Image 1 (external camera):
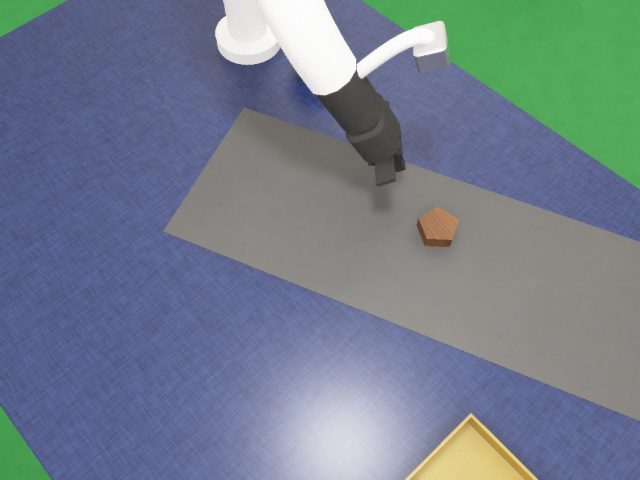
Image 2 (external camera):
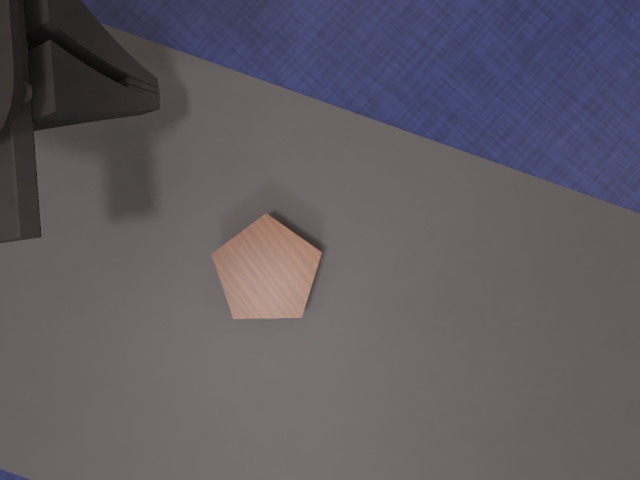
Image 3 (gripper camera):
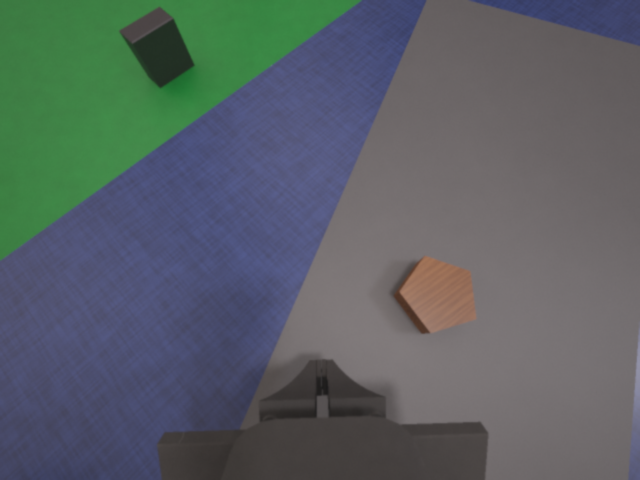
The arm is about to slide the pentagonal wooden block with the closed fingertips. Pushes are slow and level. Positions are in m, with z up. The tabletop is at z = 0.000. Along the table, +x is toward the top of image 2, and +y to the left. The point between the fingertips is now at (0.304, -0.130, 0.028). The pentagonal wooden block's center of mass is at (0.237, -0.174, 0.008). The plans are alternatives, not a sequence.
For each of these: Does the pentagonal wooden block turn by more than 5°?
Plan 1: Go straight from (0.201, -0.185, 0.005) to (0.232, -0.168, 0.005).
Yes
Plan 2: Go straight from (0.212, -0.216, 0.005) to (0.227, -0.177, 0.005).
Yes
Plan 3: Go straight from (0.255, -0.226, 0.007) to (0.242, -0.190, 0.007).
No
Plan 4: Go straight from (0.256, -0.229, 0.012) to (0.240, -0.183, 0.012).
No
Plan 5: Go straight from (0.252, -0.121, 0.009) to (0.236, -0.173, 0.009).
No
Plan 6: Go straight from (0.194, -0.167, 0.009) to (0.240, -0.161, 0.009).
Yes
